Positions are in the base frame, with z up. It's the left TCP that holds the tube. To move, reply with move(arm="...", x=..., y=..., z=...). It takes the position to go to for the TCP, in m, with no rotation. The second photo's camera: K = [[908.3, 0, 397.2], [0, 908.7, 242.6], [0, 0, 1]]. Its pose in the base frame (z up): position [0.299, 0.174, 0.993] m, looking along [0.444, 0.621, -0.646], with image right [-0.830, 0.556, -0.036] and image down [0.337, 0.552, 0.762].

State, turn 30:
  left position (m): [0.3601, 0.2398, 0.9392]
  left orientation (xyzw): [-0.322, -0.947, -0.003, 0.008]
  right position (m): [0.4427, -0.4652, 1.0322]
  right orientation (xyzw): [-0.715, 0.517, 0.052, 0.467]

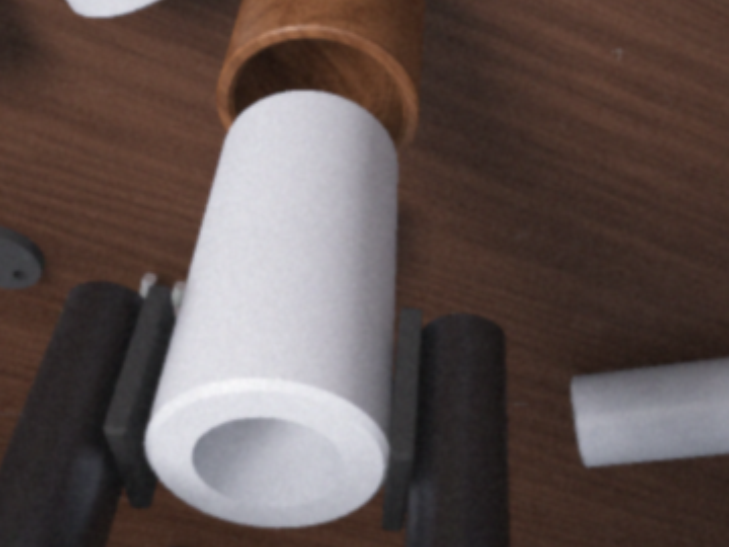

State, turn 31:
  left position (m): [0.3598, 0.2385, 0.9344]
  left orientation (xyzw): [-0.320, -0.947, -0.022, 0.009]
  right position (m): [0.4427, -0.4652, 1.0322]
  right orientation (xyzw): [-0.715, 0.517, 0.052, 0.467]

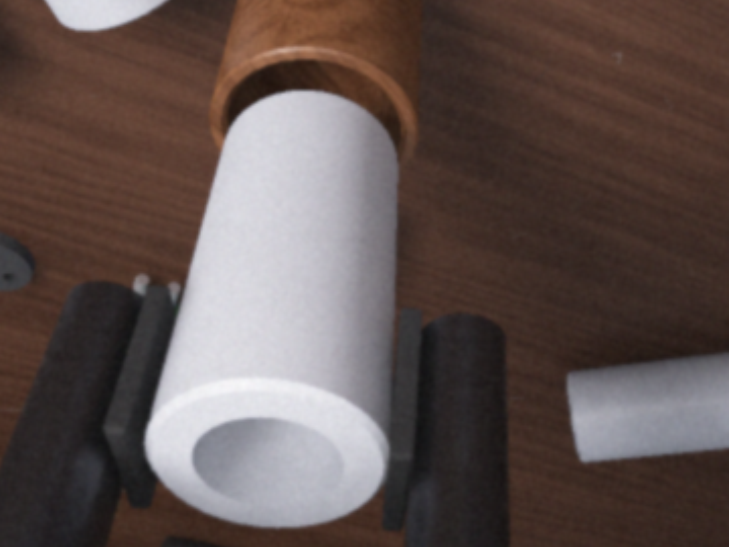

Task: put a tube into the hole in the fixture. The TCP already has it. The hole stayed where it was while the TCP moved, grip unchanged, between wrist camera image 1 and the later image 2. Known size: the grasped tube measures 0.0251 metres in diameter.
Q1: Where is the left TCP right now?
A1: [0.3598, 0.2385, 0.9344]
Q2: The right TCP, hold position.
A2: move(arm="right", x=0.4427, y=-0.4652, z=1.0322)
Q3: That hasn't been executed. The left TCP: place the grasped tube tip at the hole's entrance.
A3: move(arm="left", x=0.3589, y=0.2373, z=0.9291)
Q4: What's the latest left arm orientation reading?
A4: [-0.320, -0.947, -0.022, 0.009]
